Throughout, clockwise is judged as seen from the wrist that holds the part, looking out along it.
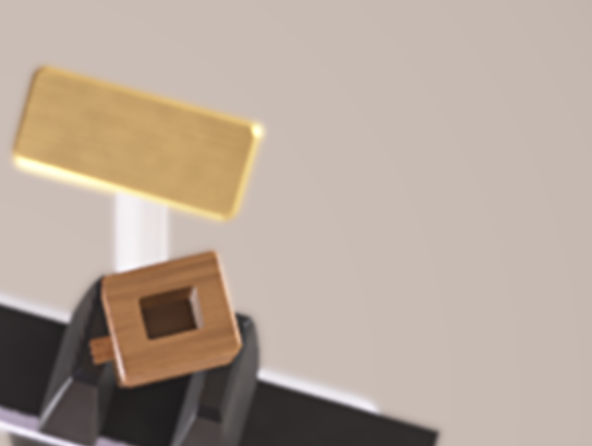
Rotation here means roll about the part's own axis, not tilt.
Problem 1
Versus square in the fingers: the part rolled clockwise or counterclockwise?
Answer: Clockwise
